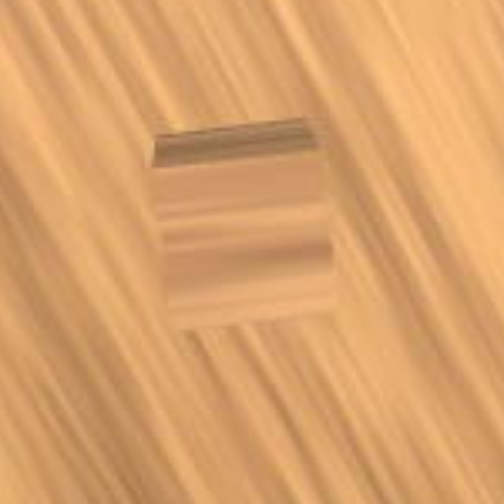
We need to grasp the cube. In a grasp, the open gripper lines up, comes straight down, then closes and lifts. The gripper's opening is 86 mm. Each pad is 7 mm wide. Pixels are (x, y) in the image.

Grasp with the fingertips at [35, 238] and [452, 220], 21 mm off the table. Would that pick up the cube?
Yes.
